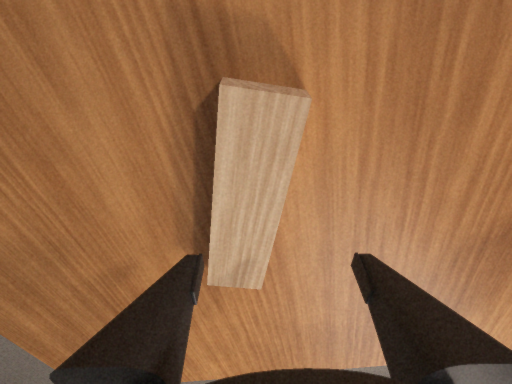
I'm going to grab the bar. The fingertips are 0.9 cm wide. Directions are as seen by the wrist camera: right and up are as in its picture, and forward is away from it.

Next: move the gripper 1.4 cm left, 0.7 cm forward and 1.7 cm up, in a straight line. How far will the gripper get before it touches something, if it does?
All the way
